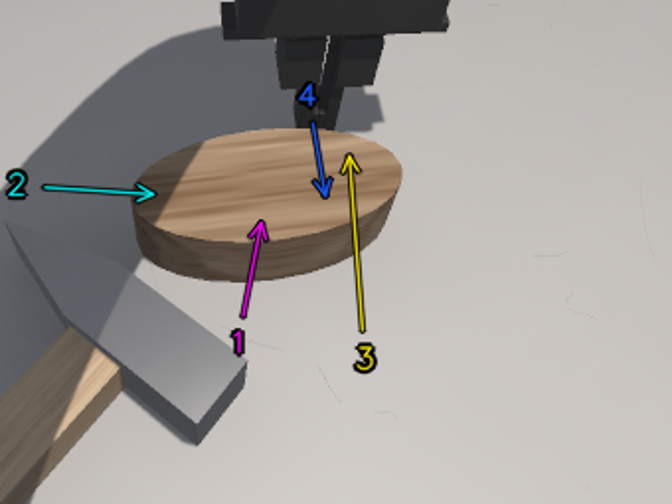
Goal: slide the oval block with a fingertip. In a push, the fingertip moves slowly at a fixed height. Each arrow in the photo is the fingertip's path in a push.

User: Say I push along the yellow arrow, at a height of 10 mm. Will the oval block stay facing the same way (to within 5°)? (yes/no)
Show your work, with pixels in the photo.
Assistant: The push goes from (362, 331) to (349, 156).
In the photo, it goes mostly up.
The center of mass is at (265, 204). Projected to the push's height, it's at (263, 214).
The push's line passes right of the center of mass.
Pushing up, right of the center of mass, turns it counterclockwise.
Answer: no
